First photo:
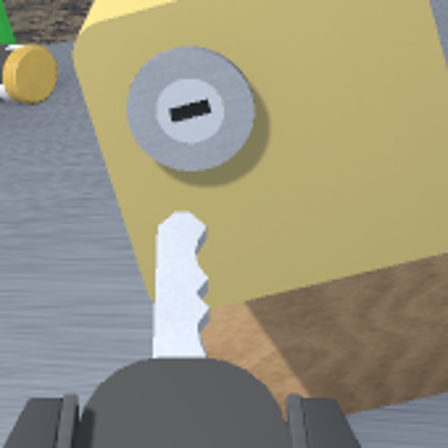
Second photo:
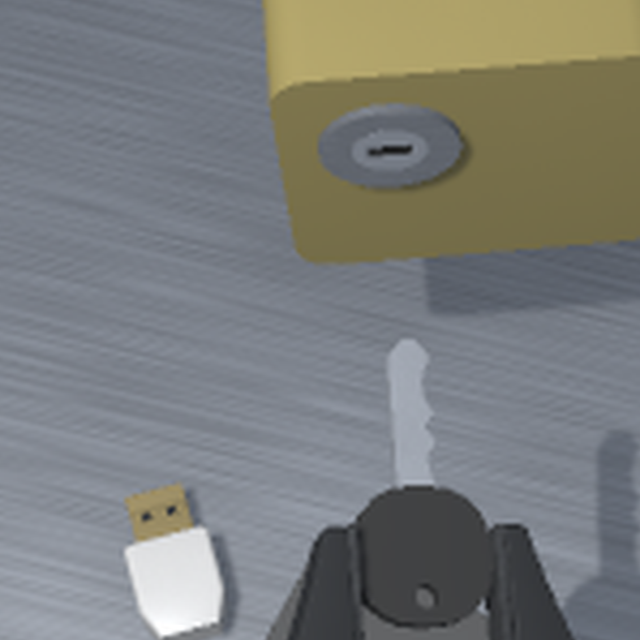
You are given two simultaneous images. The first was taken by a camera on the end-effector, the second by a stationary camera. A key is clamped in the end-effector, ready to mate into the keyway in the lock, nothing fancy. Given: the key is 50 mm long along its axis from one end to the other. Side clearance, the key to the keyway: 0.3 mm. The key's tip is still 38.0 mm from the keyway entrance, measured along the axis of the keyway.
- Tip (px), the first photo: (182, 218)
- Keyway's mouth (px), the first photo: (190, 110)
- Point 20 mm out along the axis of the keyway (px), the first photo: (186, 160)
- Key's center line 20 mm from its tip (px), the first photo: (182, 326)
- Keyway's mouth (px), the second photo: (390, 150)
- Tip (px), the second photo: (406, 341)
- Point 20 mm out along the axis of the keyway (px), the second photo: (398, 249)
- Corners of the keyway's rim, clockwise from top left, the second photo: (366, 148), (412, 144), (413, 153), (368, 157)
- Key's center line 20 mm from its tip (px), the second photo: (414, 454)
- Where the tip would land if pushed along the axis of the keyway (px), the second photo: (390, 151)
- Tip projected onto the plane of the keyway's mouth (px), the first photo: (190, 112)

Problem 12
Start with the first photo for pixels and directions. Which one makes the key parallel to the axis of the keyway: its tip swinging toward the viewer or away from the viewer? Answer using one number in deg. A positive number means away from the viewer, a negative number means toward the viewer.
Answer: 10.3

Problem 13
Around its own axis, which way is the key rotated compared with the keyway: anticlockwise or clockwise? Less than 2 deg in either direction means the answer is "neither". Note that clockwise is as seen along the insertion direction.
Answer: Clockwise

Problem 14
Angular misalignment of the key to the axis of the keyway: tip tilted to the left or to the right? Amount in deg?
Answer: 3.0 deg left

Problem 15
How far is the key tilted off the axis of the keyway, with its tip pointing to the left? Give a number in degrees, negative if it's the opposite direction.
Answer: 3.0
